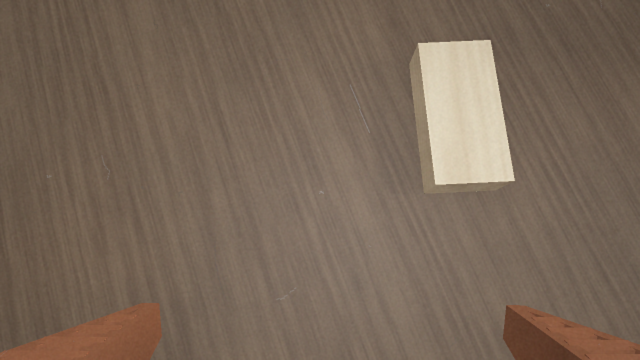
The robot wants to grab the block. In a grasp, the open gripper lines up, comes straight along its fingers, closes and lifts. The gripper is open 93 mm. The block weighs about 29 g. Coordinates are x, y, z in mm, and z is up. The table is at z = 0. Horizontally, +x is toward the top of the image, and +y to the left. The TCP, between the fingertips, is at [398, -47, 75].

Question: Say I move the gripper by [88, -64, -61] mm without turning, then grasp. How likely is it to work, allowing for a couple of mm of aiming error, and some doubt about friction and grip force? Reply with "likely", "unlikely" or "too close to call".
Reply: likely
